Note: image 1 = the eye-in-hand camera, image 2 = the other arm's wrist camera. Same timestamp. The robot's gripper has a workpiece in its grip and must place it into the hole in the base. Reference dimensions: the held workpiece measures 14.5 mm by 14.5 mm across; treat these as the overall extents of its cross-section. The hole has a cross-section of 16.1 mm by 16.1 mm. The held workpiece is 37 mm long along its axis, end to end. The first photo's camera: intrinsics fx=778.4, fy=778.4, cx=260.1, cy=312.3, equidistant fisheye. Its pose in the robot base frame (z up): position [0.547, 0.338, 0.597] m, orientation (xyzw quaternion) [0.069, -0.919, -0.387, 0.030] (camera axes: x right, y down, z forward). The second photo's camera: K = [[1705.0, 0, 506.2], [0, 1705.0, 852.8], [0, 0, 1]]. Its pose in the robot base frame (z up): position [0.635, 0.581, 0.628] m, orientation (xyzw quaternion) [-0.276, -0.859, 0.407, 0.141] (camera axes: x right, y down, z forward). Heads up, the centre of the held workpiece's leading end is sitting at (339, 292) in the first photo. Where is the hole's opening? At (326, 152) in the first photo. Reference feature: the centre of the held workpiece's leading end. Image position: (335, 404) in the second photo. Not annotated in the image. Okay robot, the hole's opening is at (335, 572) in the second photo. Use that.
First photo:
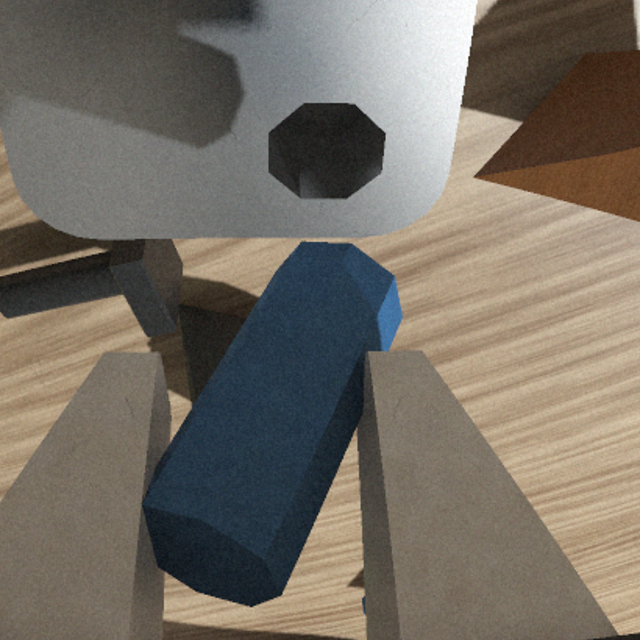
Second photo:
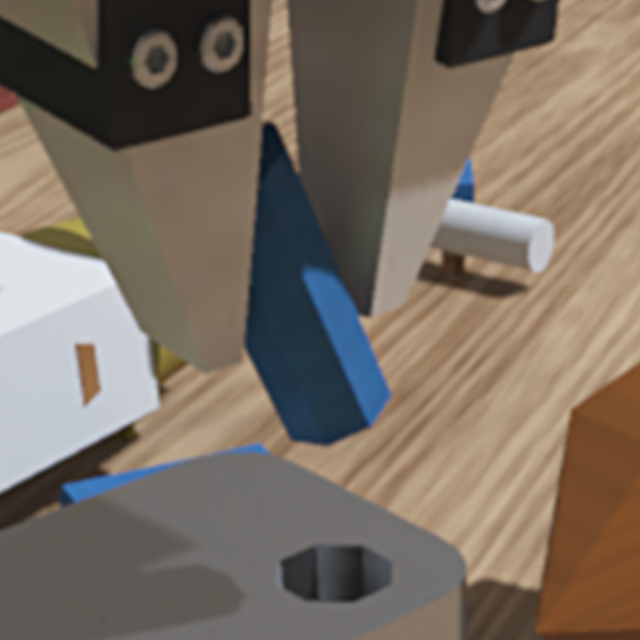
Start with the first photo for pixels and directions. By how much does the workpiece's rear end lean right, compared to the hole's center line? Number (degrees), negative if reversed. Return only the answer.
-23
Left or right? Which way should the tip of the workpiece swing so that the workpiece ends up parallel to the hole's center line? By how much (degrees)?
Left, 23°
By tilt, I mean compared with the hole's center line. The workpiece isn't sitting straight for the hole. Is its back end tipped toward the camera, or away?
Toward
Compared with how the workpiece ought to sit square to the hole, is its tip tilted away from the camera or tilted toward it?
Away from the camera
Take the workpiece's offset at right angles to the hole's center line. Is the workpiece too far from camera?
Yes
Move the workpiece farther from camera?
No
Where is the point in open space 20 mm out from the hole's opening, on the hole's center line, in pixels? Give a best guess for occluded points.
(337, 246)
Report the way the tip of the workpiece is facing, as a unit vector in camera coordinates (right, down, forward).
[0.39, -0.65, 0.65]
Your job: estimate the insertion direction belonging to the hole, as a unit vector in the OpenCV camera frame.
[0.00, -0.72, 0.70]
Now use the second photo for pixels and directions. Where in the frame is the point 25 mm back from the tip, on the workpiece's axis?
(262, 246)
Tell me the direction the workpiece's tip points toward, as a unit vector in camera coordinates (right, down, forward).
[0.27, 0.55, 0.79]
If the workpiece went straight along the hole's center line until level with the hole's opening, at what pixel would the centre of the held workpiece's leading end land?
(344, 578)
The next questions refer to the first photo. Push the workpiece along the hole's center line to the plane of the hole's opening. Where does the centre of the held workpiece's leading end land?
(325, 164)
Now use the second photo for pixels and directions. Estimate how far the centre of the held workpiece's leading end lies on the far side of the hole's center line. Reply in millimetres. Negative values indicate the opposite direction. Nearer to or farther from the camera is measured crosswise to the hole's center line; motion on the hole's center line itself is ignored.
-2
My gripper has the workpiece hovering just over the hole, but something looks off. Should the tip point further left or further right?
Further left.
